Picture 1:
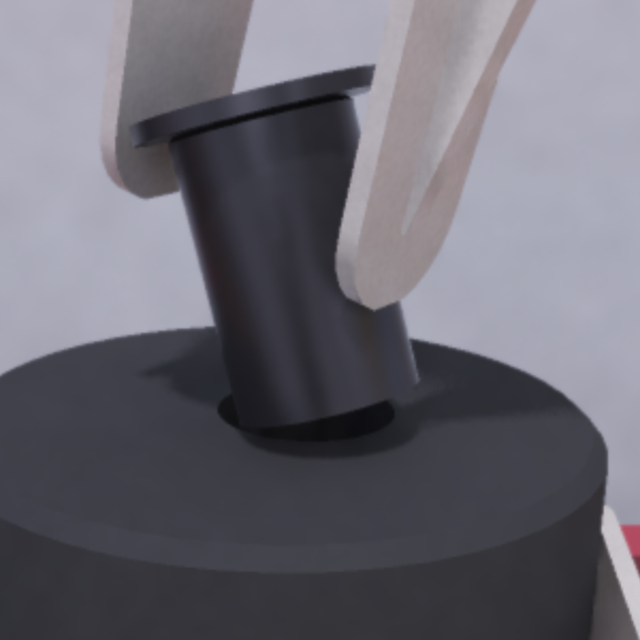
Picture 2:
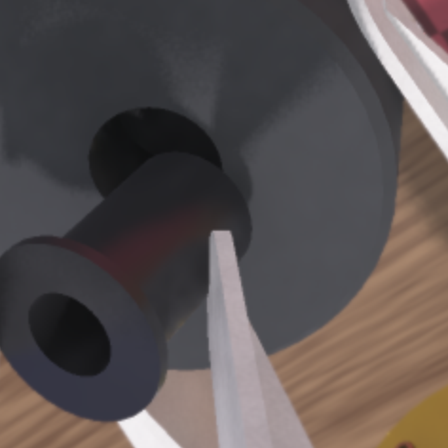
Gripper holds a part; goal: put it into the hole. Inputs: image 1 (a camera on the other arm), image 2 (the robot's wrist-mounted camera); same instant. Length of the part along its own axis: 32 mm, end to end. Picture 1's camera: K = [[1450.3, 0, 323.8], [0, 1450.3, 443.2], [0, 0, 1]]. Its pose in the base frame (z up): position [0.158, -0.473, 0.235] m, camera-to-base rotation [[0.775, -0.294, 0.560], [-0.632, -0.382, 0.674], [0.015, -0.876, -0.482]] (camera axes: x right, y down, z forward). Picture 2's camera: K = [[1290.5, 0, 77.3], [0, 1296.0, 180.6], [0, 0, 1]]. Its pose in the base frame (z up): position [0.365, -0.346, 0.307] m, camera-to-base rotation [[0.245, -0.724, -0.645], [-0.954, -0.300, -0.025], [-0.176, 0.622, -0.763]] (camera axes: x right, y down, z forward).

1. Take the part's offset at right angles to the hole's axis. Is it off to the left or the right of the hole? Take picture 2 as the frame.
right

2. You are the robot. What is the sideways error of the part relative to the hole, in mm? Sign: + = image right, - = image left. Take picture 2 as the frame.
+7.0 mm

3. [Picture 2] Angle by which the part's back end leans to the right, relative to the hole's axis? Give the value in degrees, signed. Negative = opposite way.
-18

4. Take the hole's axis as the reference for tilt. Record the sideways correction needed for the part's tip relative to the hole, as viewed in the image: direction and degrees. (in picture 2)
Left, 18°

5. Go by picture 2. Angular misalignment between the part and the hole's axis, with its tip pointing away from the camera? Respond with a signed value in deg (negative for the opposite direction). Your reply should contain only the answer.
-5

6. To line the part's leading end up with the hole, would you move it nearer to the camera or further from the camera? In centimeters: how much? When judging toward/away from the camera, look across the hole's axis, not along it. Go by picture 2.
0.29 cm nearer

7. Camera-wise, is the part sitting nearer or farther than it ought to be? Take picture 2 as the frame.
farther

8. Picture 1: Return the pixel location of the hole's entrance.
(306, 409)

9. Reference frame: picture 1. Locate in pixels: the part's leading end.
(329, 401)

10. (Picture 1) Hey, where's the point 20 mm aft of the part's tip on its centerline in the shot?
(283, 215)

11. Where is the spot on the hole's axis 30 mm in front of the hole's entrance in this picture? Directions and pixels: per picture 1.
(313, 138)

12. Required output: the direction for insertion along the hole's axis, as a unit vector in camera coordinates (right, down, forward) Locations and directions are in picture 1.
[-0.03, 0.93, 0.36]

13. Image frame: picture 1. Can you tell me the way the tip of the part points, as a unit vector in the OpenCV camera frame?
[0.24, 0.95, 0.18]

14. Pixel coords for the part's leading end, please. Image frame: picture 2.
(190, 213)

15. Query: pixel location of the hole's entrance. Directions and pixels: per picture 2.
(154, 167)

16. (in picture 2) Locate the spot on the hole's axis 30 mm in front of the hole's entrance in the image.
(108, 289)

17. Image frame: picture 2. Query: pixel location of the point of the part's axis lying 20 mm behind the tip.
(119, 284)

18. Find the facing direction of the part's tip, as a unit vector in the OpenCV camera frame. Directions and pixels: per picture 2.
[0.54, -0.46, 0.71]

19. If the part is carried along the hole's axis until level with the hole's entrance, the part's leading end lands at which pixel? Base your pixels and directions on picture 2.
(194, 199)

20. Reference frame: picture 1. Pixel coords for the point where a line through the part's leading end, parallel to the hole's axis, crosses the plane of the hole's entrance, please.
(328, 433)
